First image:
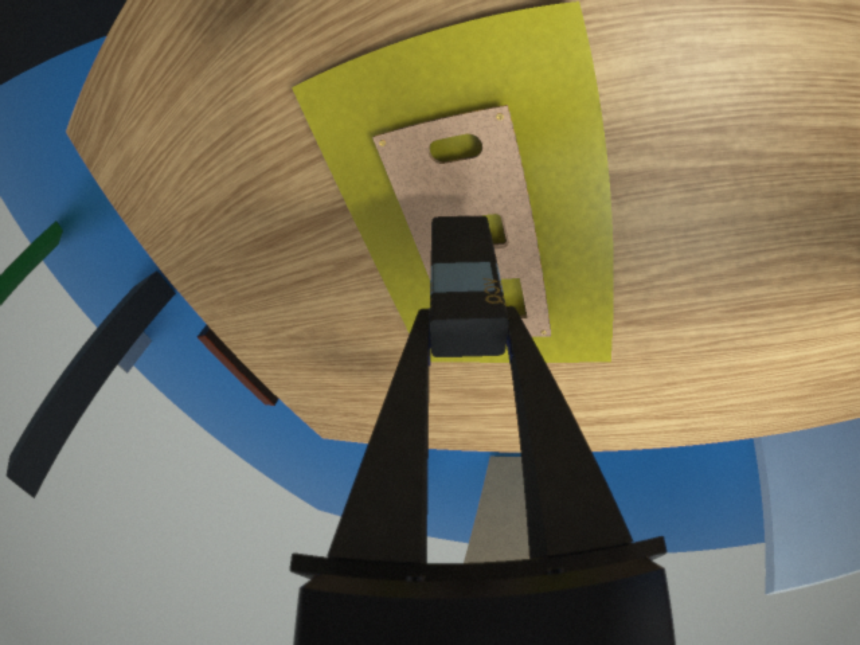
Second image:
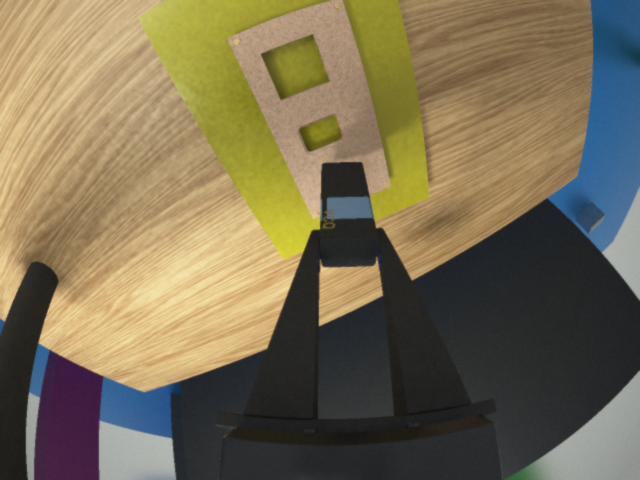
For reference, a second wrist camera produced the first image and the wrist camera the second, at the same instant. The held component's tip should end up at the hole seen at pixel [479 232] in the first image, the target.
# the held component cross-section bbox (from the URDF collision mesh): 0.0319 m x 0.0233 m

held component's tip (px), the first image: (460, 233)
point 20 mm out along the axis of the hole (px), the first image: (474, 249)
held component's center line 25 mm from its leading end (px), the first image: (462, 257)
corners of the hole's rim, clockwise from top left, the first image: (452, 220), (499, 214), (507, 245), (461, 249)
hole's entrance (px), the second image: (322, 134)
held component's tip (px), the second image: (342, 174)
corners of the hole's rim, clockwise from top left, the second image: (298, 129), (336, 114), (344, 139), (308, 154)
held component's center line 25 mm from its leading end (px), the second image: (344, 193)
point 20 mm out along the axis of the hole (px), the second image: (328, 143)
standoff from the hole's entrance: 36 mm
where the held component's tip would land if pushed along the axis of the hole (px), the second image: (329, 155)
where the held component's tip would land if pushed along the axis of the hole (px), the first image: (471, 204)
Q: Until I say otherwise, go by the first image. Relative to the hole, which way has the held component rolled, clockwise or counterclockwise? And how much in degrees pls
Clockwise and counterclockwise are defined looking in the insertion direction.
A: 15° clockwise
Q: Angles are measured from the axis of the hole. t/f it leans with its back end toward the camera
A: true
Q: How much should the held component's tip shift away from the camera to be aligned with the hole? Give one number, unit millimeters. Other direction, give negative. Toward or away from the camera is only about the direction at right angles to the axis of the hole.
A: +19
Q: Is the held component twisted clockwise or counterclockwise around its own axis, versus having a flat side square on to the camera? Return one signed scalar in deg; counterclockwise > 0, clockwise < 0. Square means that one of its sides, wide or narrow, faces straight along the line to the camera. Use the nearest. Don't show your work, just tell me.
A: -4
